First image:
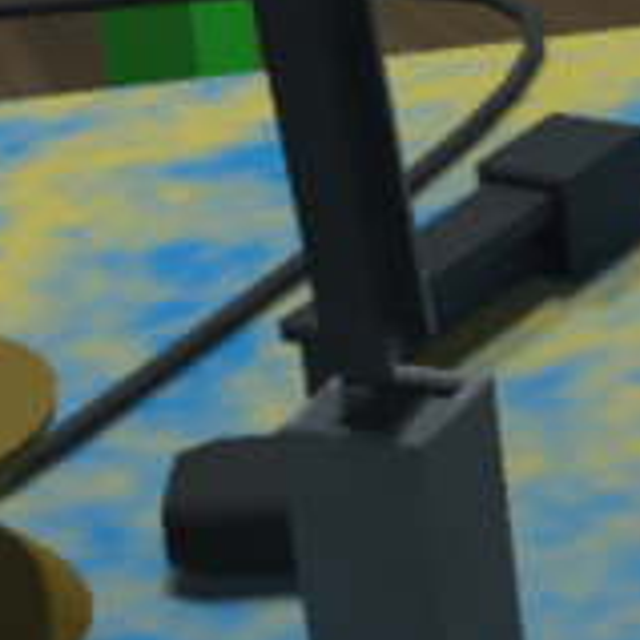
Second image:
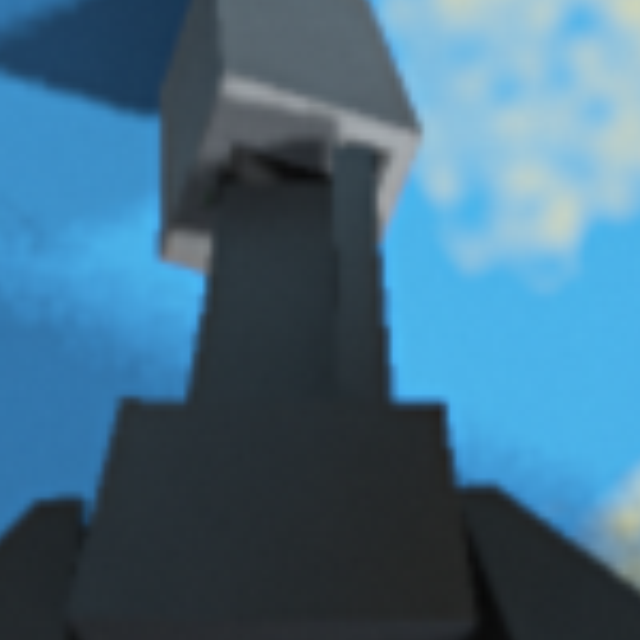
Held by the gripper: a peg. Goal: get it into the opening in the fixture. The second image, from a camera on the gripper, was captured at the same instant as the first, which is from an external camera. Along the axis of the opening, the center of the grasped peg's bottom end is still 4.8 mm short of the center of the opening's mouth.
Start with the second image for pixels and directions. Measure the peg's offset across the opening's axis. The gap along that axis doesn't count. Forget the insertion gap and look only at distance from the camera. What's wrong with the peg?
Too close to the camera.
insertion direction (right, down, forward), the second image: [-0.01, -0.30, 0.95]
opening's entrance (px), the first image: (386, 400)
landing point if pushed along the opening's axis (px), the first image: (379, 399)
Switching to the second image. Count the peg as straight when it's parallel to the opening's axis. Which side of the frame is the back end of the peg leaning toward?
Left
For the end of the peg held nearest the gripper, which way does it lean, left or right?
left
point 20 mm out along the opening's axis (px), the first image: (364, 238)
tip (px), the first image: (374, 361)
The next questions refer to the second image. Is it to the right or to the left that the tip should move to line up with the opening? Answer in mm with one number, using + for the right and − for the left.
-0.4
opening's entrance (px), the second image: (290, 200)
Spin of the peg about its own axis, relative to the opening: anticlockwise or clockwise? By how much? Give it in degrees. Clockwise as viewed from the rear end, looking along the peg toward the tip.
20 deg anticlockwise
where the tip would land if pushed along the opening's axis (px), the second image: (293, 191)
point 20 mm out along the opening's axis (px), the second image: (306, 296)
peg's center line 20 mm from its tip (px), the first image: (343, 204)
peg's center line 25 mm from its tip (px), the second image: (292, 331)
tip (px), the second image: (297, 212)
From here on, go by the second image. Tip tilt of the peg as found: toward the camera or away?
As found, the tip is tilted 3° away from the camera.
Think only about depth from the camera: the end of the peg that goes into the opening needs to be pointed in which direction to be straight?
Toward the camera
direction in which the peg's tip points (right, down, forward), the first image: [0.16, 0.85, 0.50]
